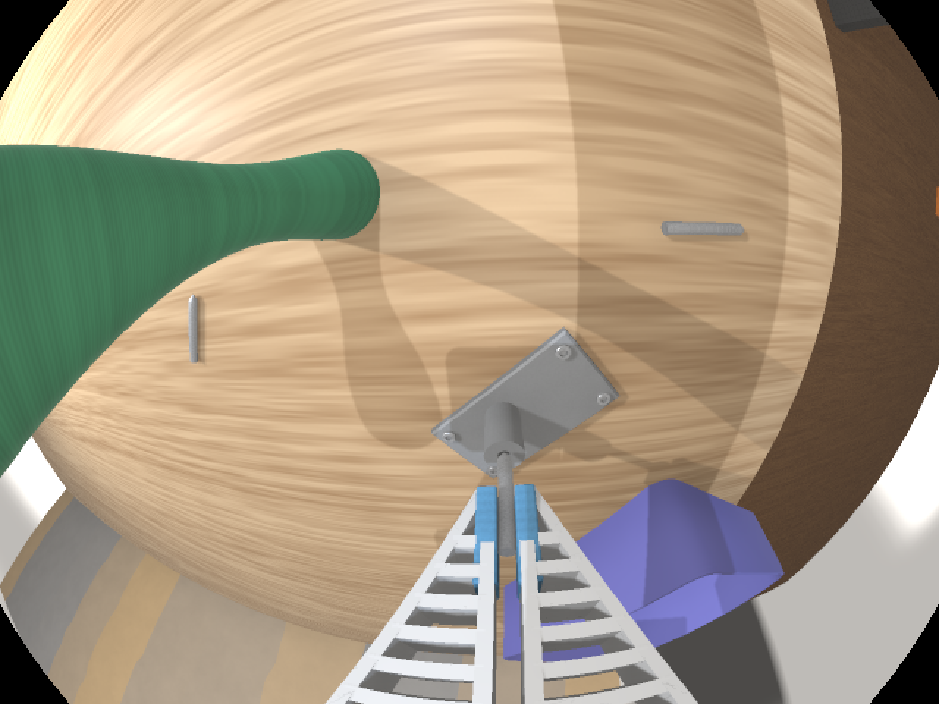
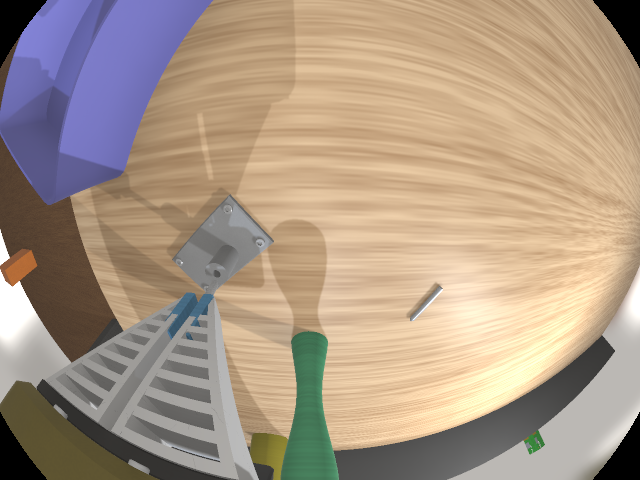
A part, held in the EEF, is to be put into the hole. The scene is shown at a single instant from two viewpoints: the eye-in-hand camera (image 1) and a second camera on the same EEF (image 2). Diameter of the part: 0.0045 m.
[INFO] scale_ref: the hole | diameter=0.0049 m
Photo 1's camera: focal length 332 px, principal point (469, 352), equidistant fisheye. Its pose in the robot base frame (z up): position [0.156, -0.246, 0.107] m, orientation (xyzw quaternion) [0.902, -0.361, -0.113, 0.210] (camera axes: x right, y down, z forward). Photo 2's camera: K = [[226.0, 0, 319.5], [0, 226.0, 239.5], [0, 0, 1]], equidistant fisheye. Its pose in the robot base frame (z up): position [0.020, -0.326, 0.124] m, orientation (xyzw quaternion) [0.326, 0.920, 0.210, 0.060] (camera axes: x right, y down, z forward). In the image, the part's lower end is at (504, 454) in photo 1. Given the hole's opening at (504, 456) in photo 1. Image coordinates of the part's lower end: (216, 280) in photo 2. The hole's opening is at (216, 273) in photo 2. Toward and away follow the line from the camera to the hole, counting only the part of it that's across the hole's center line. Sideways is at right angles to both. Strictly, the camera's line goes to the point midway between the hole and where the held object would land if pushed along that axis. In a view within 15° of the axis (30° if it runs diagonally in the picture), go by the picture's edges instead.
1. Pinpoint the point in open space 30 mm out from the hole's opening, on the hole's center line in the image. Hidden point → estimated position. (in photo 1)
(506, 530)

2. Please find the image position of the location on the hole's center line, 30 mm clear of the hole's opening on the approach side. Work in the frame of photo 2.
(194, 309)

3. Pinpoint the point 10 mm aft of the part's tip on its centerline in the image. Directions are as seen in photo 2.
(210, 292)

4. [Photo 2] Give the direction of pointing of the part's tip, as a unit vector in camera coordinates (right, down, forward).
[-0.02, -0.47, 0.88]

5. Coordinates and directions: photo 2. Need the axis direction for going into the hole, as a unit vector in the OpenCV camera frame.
[-0.03, -0.42, 0.90]

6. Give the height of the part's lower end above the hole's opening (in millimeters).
2.0 mm

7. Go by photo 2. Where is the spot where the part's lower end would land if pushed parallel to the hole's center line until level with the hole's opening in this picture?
(217, 278)

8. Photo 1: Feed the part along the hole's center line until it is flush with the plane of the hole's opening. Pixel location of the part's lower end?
(504, 449)

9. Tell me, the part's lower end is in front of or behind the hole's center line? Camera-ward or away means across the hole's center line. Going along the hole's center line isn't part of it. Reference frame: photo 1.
in front

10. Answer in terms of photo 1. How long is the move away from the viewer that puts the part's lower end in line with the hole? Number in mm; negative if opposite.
+3.1

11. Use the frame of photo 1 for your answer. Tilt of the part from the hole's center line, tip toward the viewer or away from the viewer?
away

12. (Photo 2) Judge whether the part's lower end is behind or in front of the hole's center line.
behind

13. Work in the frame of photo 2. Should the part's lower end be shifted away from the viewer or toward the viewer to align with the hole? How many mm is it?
toward, 2.4 mm

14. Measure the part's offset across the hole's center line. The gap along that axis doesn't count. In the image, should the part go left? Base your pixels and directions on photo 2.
Yes

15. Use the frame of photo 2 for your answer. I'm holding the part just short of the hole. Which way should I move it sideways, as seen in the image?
Left.
